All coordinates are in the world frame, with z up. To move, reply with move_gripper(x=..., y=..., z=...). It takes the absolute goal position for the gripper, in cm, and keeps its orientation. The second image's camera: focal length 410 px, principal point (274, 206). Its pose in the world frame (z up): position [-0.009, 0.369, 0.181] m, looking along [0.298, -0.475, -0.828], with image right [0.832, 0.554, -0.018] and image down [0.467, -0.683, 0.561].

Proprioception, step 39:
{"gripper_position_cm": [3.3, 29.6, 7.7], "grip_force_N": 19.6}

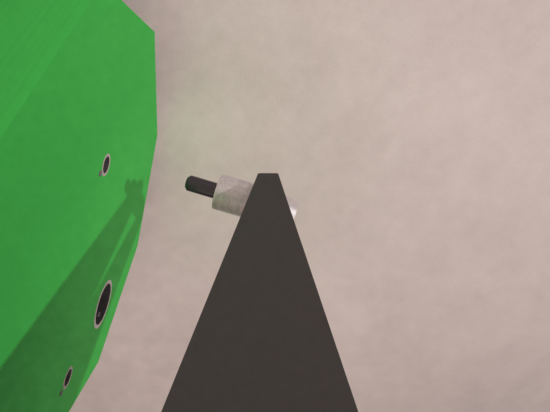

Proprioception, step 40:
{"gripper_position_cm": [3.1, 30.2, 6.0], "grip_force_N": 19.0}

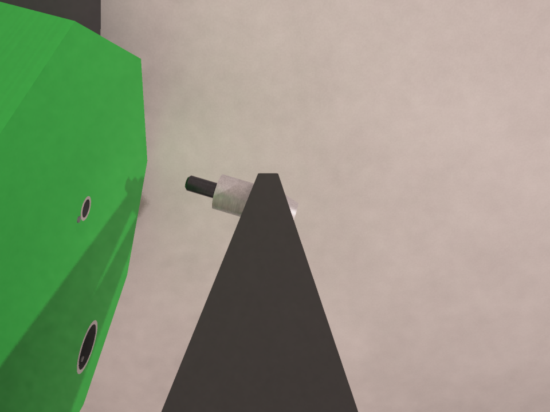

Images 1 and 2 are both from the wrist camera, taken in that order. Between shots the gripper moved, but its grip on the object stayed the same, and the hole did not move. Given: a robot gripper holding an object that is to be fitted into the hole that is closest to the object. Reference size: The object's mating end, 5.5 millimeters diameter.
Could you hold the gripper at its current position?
move_gripper(x=3.1, y=30.2, z=6.0)
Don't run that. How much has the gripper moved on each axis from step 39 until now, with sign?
[-0.2, 0.6, -1.7]
